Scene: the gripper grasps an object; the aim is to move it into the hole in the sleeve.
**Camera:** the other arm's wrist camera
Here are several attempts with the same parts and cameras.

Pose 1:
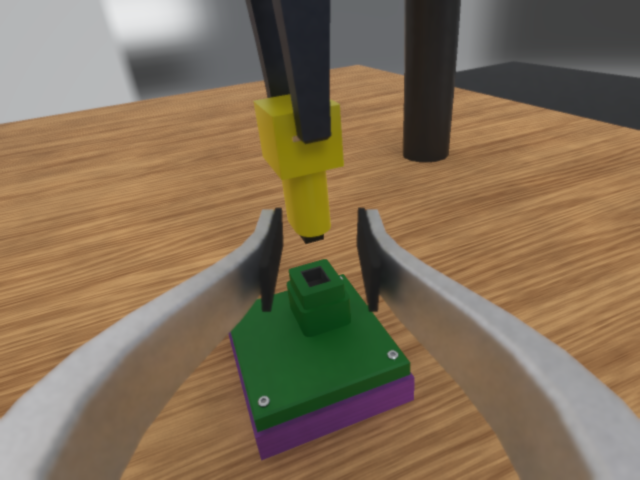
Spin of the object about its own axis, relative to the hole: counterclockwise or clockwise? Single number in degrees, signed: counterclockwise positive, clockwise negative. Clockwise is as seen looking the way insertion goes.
0
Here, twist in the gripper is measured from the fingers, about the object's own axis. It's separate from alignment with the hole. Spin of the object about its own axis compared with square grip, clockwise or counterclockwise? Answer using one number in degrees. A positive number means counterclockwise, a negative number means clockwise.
0
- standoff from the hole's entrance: 22 mm

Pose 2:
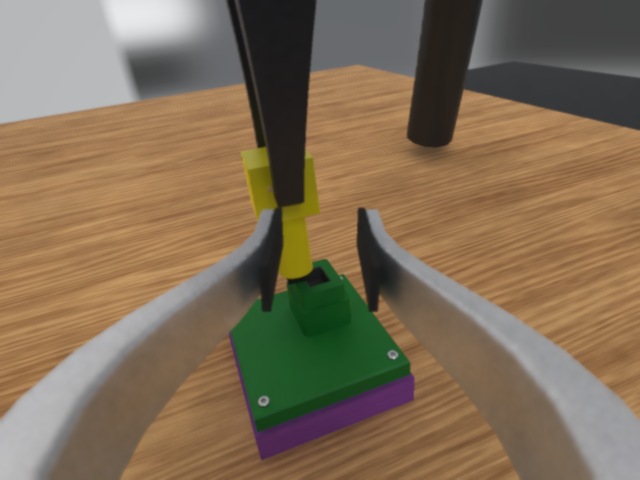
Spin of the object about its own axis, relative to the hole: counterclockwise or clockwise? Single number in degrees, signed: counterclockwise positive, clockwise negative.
-5
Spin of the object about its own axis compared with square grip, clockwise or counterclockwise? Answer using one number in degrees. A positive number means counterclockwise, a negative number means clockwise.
0
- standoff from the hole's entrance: 2 mm

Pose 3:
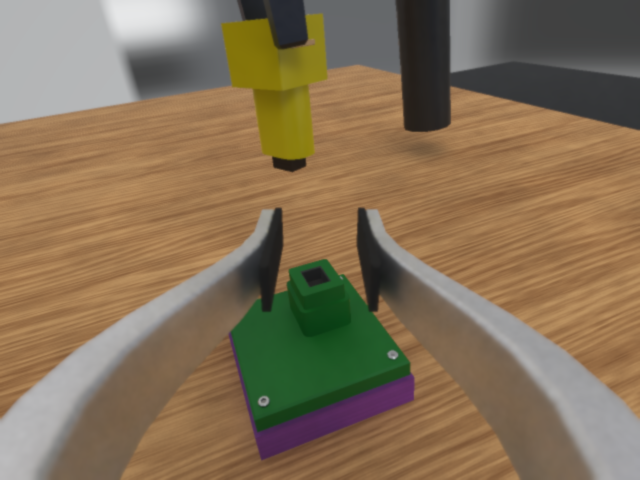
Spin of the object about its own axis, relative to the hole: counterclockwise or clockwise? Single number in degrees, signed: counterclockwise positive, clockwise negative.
28
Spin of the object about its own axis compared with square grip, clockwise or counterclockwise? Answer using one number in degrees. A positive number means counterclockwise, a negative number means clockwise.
28
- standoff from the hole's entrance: 50 mm

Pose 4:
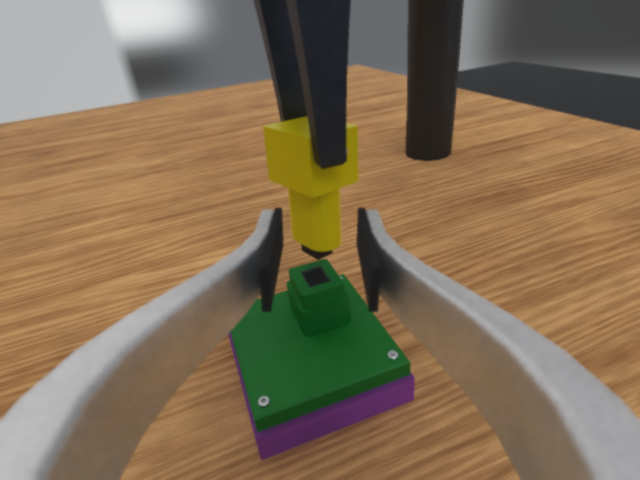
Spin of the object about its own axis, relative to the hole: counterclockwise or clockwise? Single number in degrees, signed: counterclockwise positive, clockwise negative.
20
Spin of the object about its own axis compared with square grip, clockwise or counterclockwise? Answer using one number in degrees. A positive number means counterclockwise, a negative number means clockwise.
20
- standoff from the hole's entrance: 11 mm

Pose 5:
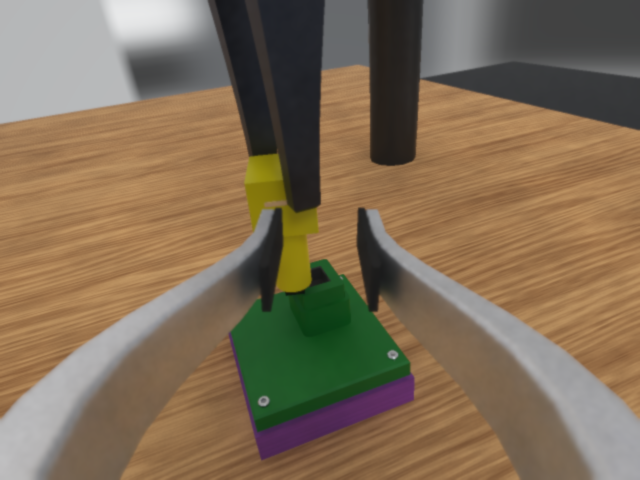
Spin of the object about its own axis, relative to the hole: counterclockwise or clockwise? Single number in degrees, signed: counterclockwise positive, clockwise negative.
-15
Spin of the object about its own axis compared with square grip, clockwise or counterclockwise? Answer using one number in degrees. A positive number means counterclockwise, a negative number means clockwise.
-20
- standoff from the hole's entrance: 0 mm

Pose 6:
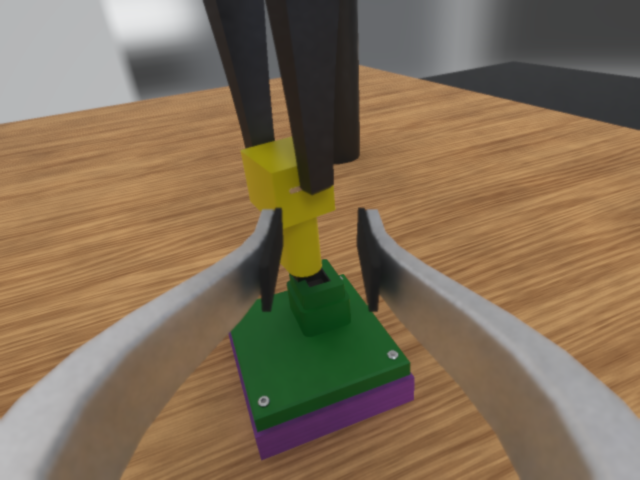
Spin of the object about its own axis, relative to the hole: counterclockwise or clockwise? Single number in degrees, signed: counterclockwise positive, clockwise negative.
10
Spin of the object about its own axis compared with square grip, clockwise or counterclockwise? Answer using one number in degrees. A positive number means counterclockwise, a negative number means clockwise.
-7
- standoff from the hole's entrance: 5 mm

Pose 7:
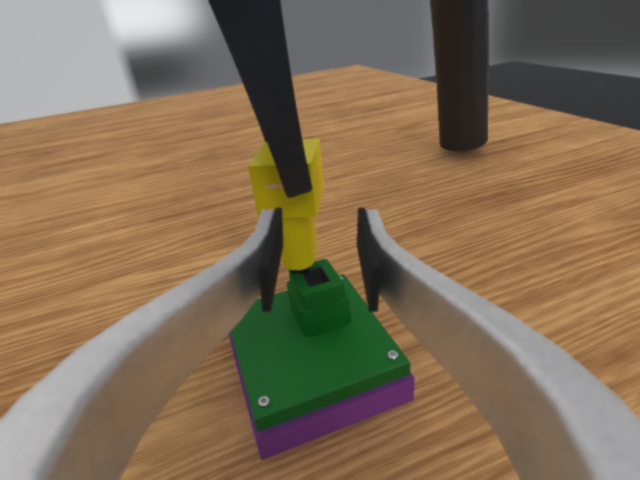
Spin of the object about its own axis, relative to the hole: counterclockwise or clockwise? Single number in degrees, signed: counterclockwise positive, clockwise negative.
-27
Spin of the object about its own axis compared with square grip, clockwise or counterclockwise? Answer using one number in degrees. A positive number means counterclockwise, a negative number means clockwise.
-20
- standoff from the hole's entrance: 1 mm
